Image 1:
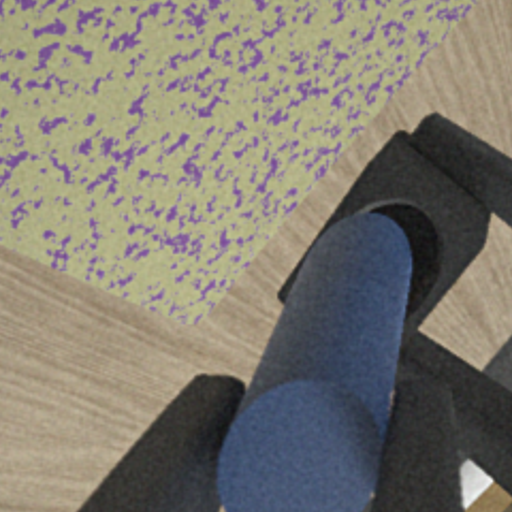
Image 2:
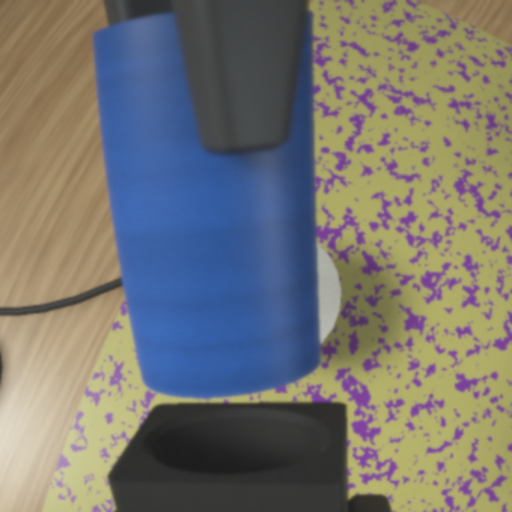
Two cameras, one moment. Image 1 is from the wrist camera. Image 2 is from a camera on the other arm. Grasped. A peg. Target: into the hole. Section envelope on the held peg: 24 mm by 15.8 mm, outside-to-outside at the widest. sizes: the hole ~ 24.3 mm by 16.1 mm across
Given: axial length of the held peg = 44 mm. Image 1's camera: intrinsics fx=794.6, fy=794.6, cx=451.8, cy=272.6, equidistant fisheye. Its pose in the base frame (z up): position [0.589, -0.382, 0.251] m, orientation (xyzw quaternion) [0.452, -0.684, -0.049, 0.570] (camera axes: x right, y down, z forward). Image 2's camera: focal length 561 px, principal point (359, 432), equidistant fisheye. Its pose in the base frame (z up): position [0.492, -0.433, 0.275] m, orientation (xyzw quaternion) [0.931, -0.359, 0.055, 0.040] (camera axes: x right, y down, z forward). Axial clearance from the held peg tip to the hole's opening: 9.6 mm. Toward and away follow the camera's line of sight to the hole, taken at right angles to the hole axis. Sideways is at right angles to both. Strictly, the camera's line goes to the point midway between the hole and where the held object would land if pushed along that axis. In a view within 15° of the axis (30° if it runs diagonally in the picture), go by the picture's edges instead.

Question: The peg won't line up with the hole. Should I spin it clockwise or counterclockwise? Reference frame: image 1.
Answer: Spin it 10° clockwise.

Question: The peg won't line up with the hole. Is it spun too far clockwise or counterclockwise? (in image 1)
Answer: It's spun 10° too far counterclockwise.

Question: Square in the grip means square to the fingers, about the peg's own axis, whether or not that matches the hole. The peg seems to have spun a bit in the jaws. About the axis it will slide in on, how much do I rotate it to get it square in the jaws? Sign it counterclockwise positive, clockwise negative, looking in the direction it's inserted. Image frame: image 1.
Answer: 26°

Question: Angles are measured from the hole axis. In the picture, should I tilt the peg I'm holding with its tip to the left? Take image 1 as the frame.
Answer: No

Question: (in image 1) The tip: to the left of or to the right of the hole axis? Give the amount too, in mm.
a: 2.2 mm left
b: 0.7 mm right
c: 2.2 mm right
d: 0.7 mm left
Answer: a

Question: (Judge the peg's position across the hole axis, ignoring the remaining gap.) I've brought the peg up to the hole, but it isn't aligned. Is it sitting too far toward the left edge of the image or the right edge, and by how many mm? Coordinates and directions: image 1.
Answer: The left edge, 2.2 mm

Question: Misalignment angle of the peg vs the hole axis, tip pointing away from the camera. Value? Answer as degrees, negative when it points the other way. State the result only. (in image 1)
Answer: -1
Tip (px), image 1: (352, 284)
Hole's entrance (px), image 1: (377, 270)
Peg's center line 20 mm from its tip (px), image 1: (331, 353)
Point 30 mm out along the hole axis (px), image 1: (331, 356)
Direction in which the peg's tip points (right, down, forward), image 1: [0.02, -0.42, 0.91]
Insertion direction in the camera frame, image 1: [0.11, -0.36, 0.92]
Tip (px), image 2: (230, 366)
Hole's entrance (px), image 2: (234, 437)
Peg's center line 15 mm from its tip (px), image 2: (217, 257)
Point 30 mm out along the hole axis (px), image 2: (213, 213)
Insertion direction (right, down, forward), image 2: [0.00, 0.87, 0.49]
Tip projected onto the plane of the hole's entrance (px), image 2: (237, 429)
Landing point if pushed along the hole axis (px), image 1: (365, 261)

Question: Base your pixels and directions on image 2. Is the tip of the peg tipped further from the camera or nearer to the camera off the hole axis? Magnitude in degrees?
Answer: 6° further

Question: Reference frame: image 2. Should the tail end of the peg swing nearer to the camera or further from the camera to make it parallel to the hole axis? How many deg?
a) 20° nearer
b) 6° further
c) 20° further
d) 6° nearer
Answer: b
